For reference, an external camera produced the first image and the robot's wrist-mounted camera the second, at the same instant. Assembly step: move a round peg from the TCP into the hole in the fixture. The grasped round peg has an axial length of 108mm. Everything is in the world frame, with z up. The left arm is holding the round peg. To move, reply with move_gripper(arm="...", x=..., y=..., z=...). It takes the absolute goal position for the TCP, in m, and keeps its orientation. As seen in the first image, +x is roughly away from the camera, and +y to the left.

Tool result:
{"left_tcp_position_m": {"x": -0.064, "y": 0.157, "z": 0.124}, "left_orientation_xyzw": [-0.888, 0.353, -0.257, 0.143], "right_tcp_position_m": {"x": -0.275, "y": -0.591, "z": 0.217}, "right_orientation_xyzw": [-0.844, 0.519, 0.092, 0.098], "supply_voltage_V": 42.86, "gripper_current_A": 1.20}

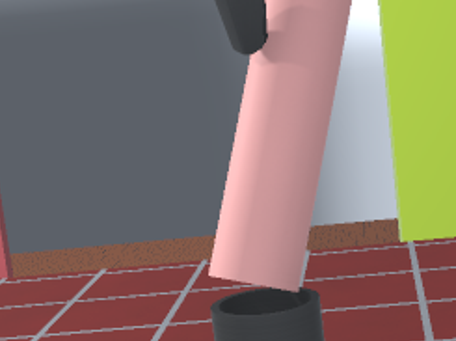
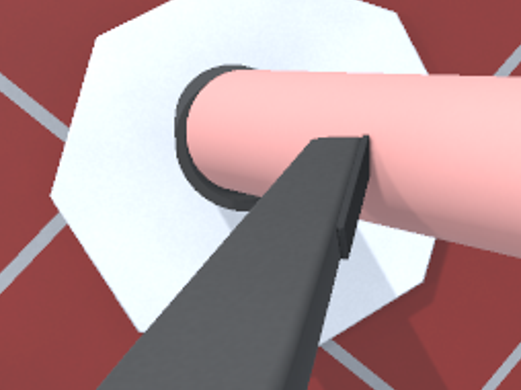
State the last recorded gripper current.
1.20 A
